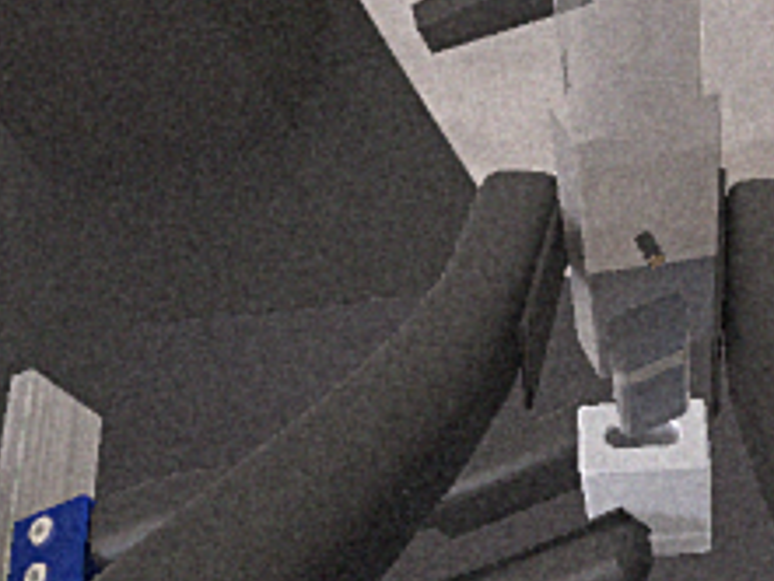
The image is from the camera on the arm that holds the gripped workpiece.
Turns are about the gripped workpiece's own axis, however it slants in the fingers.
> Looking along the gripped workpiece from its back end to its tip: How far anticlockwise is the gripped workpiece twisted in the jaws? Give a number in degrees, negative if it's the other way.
30

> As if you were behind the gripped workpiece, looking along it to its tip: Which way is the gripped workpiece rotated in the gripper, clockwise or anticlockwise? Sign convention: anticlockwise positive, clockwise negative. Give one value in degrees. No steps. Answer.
30

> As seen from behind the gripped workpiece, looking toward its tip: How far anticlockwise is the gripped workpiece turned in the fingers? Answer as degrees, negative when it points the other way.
30

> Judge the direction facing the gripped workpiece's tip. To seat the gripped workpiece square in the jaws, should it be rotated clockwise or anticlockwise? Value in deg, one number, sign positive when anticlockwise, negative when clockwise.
30
